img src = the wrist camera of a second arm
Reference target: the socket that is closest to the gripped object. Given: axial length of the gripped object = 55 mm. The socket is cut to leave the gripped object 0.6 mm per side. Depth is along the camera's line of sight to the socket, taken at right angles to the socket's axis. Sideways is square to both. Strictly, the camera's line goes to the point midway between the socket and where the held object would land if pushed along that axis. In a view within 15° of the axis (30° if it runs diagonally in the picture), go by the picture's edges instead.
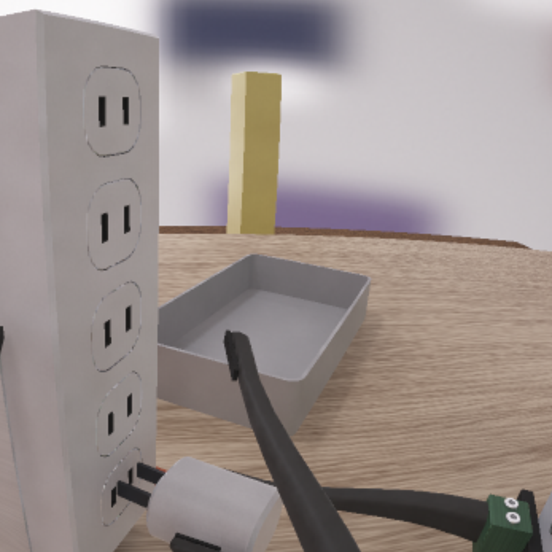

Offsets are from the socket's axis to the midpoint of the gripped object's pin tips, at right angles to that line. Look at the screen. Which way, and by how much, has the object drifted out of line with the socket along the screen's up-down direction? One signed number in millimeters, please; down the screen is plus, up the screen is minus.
-4 mm
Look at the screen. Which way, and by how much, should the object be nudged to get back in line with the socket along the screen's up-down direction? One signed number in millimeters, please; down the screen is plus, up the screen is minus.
+4 mm
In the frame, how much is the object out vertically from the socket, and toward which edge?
4 mm, toward the top edge
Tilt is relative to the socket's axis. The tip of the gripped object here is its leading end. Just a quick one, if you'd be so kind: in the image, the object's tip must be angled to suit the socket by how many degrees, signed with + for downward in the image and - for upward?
+4°
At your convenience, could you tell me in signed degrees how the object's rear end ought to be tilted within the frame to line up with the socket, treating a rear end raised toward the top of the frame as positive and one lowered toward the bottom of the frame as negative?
+4°
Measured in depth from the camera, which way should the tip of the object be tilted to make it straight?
Toward the camera
